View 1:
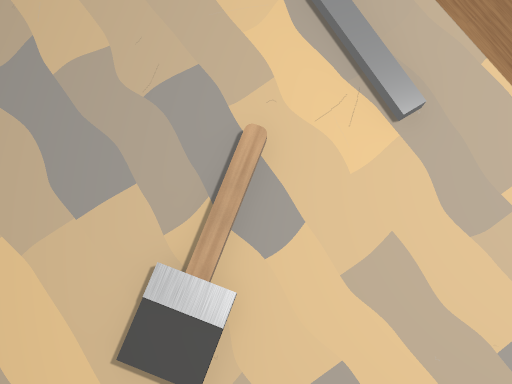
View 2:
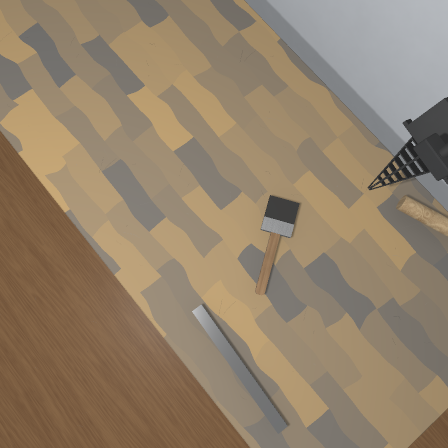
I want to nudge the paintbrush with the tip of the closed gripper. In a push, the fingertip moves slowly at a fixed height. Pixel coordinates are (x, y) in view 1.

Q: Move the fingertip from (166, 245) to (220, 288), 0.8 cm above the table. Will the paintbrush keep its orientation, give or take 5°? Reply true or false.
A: false
